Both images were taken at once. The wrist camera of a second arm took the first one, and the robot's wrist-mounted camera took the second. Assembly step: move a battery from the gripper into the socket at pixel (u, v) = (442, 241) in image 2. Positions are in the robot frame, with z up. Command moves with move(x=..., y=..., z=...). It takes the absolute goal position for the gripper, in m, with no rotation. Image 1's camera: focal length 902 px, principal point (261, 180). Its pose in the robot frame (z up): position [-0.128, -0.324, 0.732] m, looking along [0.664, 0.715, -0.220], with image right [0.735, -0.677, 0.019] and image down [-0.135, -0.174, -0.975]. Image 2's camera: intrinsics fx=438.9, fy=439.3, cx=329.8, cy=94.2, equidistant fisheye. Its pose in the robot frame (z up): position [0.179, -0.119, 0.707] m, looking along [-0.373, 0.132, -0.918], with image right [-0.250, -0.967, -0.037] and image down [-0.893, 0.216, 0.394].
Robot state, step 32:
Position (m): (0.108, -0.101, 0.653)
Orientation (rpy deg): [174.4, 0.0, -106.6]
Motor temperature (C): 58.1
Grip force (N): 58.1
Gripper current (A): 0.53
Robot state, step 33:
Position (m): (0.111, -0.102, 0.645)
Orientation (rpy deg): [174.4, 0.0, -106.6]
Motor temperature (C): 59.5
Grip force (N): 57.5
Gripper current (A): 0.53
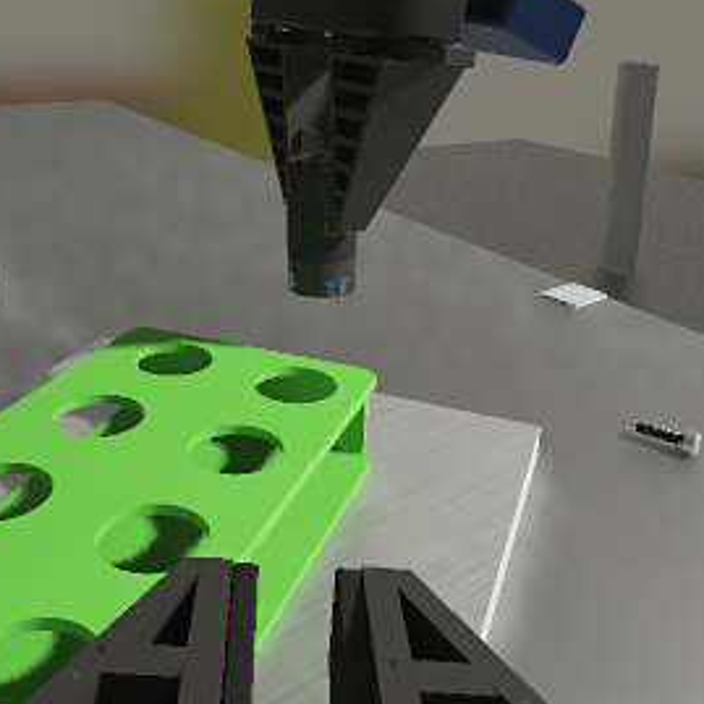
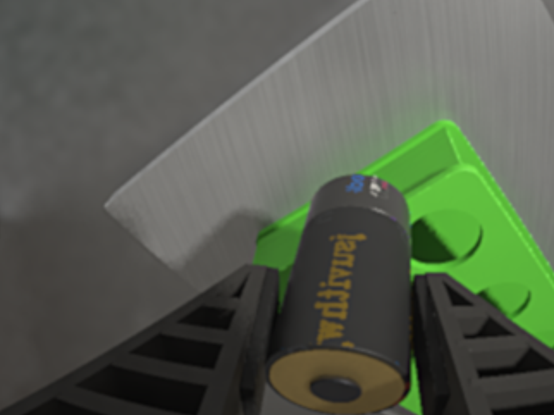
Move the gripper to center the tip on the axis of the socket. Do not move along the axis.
move(x=0.076, y=-0.123, z=0.645)
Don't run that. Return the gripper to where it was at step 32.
move(x=0.108, y=-0.101, z=0.653)
